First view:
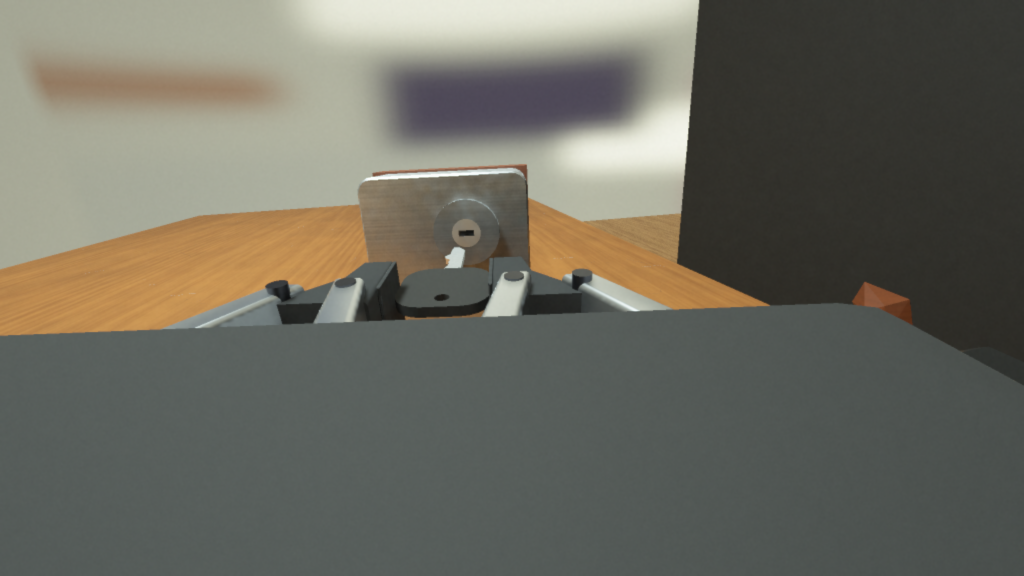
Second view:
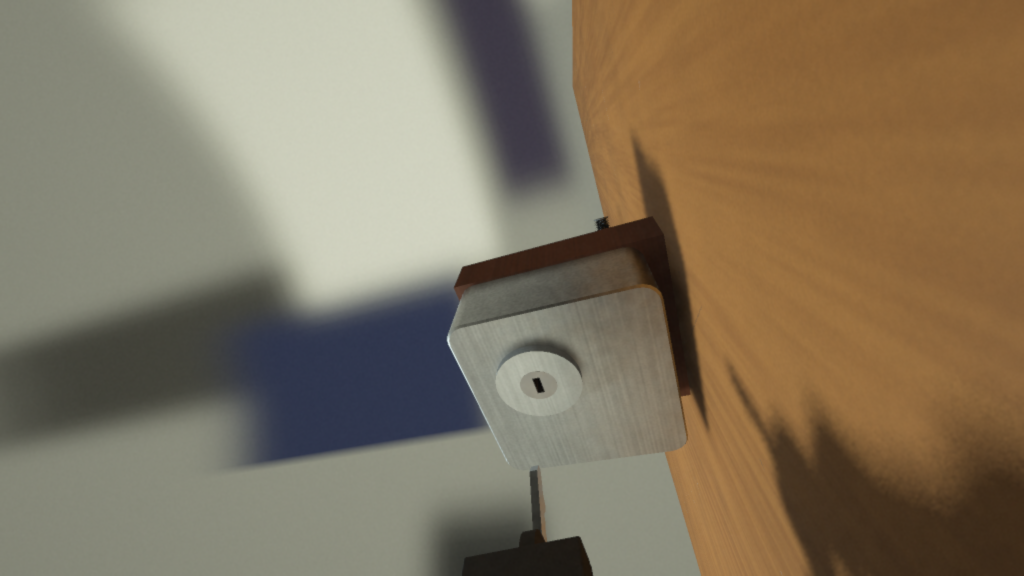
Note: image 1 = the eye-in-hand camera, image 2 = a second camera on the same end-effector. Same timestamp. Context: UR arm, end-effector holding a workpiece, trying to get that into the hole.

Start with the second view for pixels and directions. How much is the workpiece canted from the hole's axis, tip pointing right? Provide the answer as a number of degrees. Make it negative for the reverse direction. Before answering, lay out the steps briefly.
Tip at [535, 468]
10 mm back along its center line: [538, 504]
If it were straight, that would be at [534, 505]
The difference has a component of 3.9 px right
At about 4.26 px/mm, that's 3.9 / 4.26 = 0.9 mm
Its back end leans asin(0.9 / 10) = 5° that way, so its tip points left
=> -5
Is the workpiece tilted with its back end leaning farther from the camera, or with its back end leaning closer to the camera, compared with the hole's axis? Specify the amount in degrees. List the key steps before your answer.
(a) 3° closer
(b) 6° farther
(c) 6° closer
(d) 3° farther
If it were straight, the workpiece would be seen about 54° from end-on
It's seen about 51° from end-on
Its back end leans 54 - 51 = 3° closer to the camera, so its tip points farther from the camera
=> a
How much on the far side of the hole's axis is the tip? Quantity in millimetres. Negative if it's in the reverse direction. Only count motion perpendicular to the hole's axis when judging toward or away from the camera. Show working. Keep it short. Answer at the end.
The second view: tip at [535, 468], hole at [538, 385]
The first view: tip at [457, 250], hole at [466, 233]
Let g be the gap along the axis, d the offset away from the second view's camera, and s the offset to the right in the second view
s ≈ 0.1 mm
In the second view it looks 20.7 mm out along the axis: 0.69 g + 0.72 d = 20.7
In the first view it looks -0.1 mm across the axis (right is positive): -0.97 d + 0.24 s = -0.1
Solving: g = 29.9 mm, d = 0.1 mm
=> 0.1
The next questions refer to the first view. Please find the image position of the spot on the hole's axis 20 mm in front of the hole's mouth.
[460, 243]
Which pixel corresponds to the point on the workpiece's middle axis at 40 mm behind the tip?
[442, 302]
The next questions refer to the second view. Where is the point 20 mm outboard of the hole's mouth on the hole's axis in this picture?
[536, 436]
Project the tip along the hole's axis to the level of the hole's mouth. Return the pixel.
[538, 385]
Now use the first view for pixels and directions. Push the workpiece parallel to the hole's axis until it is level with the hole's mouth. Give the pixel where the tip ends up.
[466, 233]
